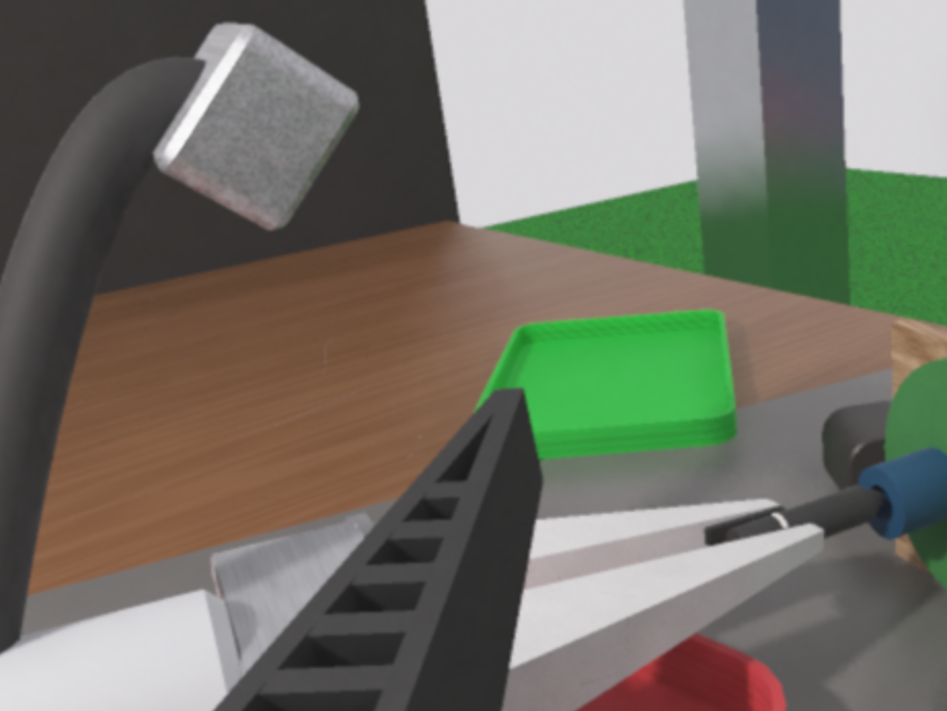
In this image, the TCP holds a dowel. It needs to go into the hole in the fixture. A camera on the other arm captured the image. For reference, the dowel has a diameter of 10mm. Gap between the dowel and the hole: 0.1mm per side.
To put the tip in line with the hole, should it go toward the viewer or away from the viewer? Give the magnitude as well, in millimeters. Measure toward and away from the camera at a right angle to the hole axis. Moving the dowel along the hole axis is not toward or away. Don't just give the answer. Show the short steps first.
Tip at (880, 497), hole at (880, 503)
Gap along the axis ≈ 0.2 mm
Pushed straight in, it lands at (880, 497)
Its miss has a component of 2.2 px toward the viewer
Scale that way ≈ 2.08 px/mm
Offset = 2.2 / 2.08 = 1.1 mm
Answer: 1.1 mm away
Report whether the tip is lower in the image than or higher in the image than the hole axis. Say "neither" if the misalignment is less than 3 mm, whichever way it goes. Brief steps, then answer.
Tip at (880, 497), hole at (880, 503)
Gap along the axis ≈ 0.2 mm
Pushed straight in, it lands at (880, 497)
Its miss has a component of 6.0 px toward the top of the picture
Scale that way ≈ 3.86 px/mm
Offset = 6.0 / 3.86 = 1.6 mm
Answer: neither
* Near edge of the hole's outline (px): (890, 500)
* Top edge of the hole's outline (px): (873, 485)
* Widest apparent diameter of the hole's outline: 39 px
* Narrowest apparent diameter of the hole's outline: 21 px
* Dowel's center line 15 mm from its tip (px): (833, 514)
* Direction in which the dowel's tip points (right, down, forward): [0.85, -0.23, 0.47]
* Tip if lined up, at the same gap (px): (880, 503)
